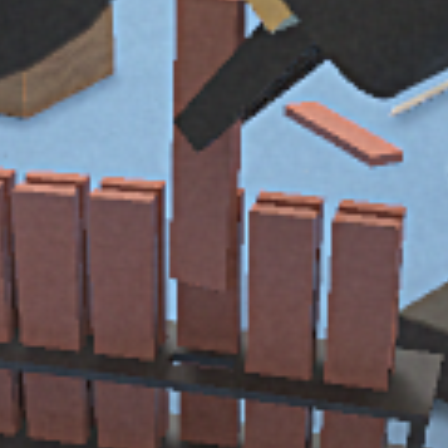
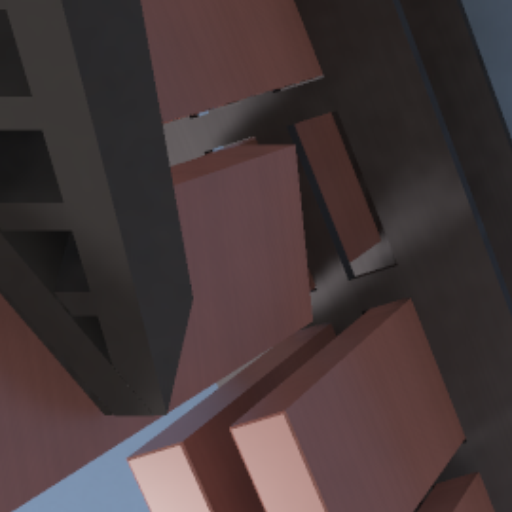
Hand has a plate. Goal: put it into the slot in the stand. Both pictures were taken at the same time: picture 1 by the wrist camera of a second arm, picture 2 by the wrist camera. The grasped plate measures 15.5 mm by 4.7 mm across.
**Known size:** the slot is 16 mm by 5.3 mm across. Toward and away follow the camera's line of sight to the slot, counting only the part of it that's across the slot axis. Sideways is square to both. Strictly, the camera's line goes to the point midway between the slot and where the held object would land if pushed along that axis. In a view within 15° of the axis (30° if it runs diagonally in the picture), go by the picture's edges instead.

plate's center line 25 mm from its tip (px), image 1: (205, 184)
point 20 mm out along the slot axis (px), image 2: (283, 230)
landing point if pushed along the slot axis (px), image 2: (343, 197)
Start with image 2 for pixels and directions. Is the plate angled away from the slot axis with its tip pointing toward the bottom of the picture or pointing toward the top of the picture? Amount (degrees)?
2° down
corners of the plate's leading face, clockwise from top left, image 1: (168, 278), (179, 272), (234, 286), (224, 293)
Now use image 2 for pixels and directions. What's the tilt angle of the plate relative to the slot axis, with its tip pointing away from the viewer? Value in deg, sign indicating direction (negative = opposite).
-2
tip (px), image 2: (278, 233)
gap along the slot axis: 21 mm
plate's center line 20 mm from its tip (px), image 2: (186, 276)
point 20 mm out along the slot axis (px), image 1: (201, 288)
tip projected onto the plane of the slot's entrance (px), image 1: (201, 360)
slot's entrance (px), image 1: (201, 361)
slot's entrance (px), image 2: (343, 196)
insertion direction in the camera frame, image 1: [0.02, 0.81, 0.58]
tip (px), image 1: (201, 282)
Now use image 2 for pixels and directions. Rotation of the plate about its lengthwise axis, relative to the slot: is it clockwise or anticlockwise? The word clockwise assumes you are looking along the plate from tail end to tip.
clockwise
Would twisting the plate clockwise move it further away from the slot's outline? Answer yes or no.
Yes
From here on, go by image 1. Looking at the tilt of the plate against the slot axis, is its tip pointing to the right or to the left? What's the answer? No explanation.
left
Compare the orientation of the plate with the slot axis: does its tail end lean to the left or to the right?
right
